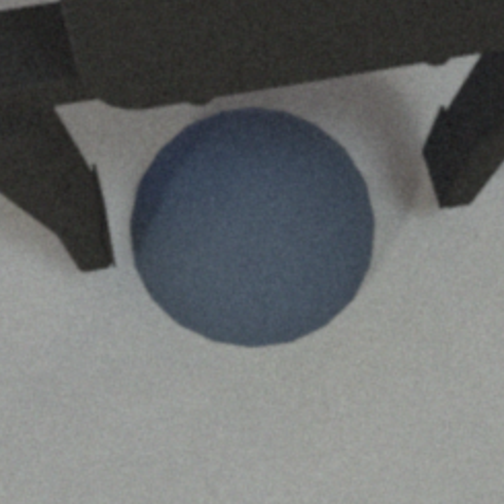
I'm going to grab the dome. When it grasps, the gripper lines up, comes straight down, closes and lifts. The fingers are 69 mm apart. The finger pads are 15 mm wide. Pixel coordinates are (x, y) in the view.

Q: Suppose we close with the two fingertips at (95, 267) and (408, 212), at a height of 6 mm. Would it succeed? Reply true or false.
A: true
